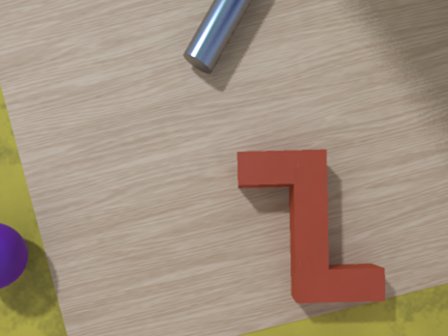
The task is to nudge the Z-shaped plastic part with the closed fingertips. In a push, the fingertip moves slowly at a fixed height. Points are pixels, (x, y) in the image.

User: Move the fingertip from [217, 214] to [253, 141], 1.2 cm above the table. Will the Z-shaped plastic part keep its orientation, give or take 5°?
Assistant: No.
